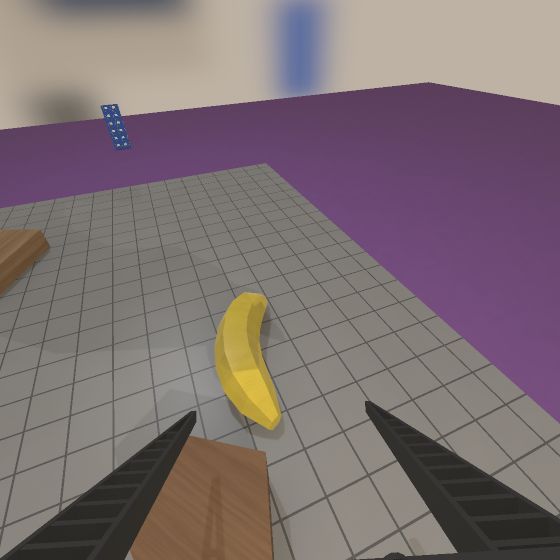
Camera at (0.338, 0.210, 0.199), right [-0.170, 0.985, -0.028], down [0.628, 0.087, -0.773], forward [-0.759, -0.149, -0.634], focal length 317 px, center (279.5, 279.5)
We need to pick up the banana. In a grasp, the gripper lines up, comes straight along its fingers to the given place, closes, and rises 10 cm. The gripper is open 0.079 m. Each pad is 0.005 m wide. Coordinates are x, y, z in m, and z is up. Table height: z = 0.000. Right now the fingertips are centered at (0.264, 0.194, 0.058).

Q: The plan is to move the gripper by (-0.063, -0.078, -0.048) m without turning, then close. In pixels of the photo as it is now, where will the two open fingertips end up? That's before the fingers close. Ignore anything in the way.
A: (140, 352) and (246, 346)

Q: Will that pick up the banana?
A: No.

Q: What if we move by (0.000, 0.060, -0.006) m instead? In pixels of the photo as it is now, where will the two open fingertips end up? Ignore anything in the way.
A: (325, 442) and (499, 432)

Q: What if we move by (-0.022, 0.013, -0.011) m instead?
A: (239, 391) and (386, 383)
